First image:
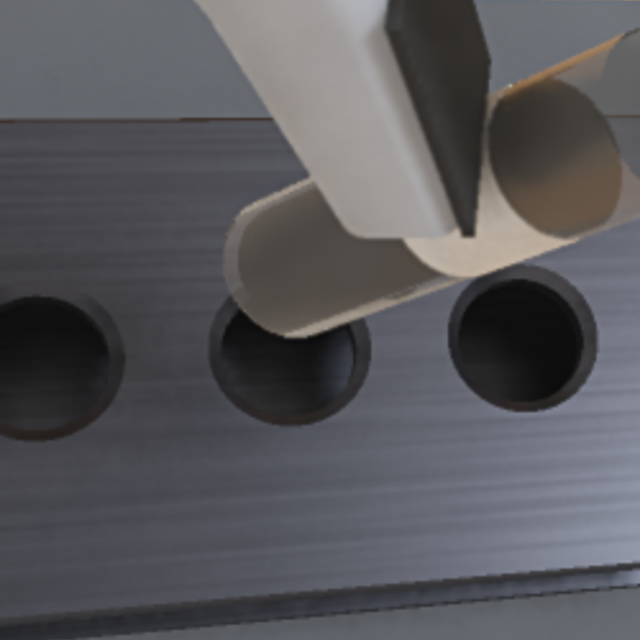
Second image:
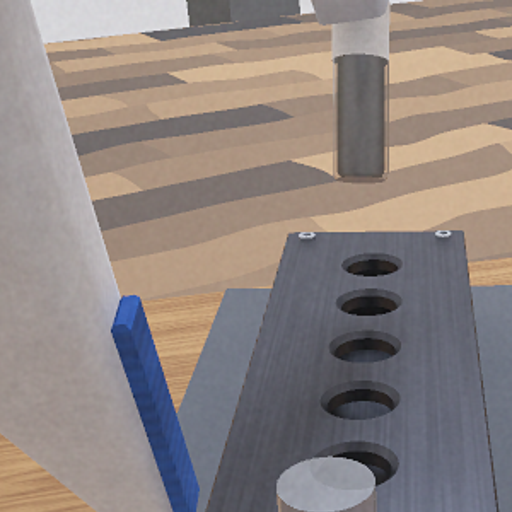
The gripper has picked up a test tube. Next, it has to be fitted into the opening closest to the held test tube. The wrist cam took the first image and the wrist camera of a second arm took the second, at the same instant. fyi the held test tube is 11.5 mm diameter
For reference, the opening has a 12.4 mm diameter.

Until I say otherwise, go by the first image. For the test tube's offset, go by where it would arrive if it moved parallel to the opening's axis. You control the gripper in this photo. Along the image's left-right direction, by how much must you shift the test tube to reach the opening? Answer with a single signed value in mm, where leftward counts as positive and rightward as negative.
-3.5 mm
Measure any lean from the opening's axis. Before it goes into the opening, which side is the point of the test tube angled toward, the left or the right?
It's angled toward the left.
